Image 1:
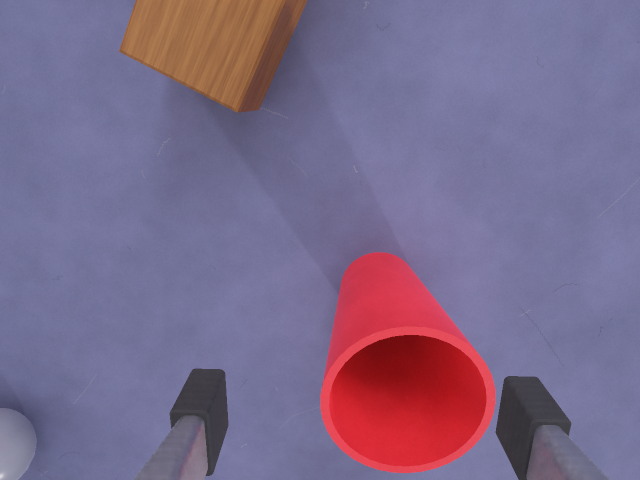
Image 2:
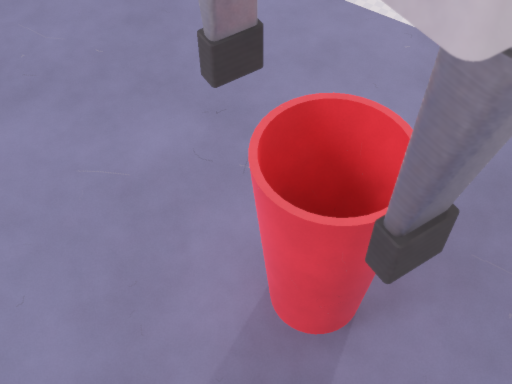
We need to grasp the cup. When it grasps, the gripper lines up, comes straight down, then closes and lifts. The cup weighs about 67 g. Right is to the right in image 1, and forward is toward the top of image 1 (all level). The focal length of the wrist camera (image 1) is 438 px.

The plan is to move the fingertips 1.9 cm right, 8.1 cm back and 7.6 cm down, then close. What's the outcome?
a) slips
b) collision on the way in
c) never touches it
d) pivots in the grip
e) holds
c
